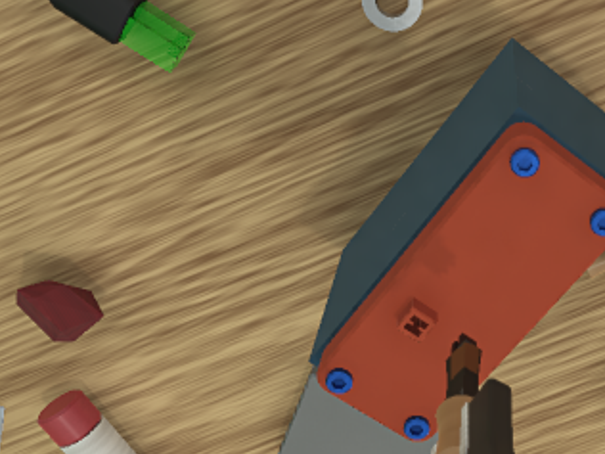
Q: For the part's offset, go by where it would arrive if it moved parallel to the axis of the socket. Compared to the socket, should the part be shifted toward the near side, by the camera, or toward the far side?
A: Toward the far side, 9.9 mm.
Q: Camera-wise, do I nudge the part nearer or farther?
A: farther
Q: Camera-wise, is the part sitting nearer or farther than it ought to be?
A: nearer
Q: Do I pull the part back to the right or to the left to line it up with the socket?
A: left
